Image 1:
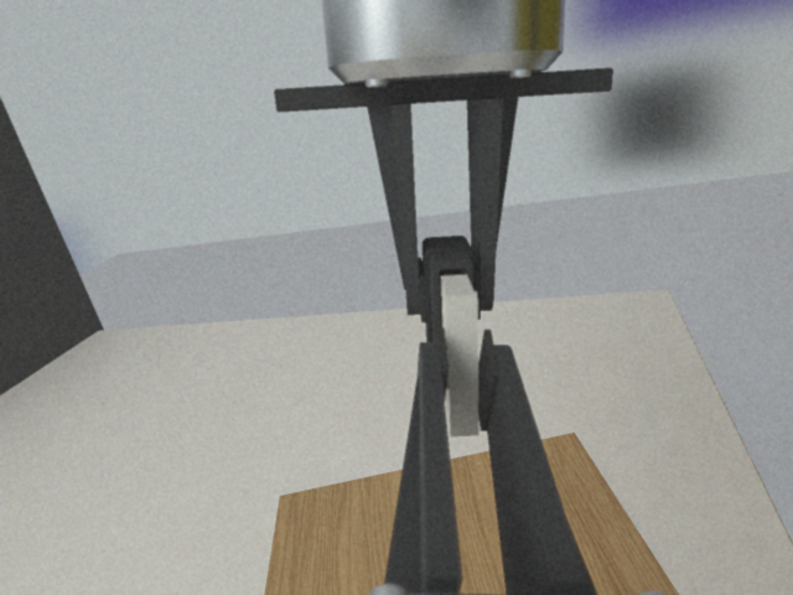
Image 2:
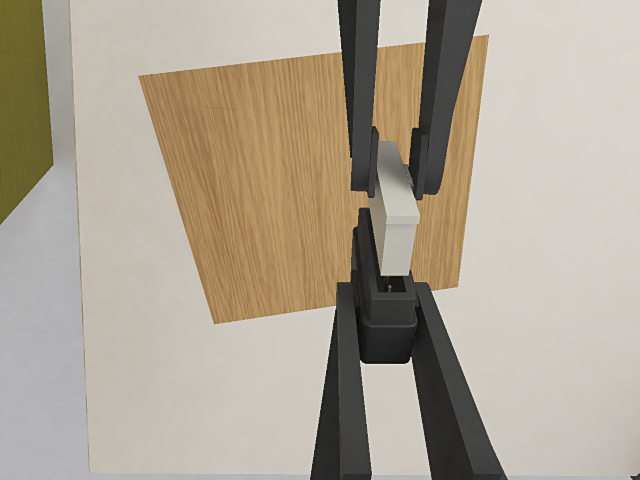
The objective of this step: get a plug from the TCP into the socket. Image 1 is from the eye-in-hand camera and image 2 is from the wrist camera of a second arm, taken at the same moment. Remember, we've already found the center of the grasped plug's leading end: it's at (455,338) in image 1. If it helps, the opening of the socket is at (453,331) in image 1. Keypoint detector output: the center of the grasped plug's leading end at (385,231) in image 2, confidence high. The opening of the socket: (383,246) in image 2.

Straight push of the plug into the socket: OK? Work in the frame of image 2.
Yes. It's lined up and straight, so push it straight in.
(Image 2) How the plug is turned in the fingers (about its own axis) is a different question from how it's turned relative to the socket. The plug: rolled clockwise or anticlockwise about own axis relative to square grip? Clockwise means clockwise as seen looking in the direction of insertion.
Anticlockwise
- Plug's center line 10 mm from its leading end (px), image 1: (459,354)
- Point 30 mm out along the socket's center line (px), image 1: (466,382)
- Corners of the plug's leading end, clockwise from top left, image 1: (441,275), (466,274), (468,397), (445,398)
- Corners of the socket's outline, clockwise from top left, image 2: (365,210), (388,210), (406,292), (377,292)
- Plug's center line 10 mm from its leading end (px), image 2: (389,200)
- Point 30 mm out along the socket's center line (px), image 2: (394,148)
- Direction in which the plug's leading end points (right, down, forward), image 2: [0.00, 0.80, 0.60]
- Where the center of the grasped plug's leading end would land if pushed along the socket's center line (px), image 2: (383,246)
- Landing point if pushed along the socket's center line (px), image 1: (453,331)
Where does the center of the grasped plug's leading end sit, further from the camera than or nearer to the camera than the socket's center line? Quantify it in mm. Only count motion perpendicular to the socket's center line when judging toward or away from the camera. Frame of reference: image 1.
0.0 mm
